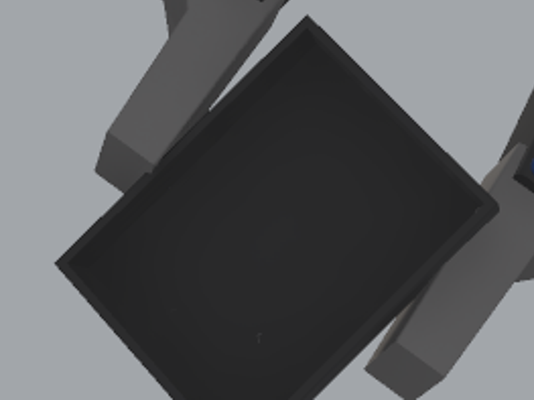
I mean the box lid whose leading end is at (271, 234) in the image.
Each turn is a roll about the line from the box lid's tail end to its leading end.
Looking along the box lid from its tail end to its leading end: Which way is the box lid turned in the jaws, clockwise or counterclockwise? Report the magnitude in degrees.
11° counterclockwise
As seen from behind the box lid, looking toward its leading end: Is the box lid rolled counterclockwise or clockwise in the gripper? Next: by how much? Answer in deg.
11° counterclockwise
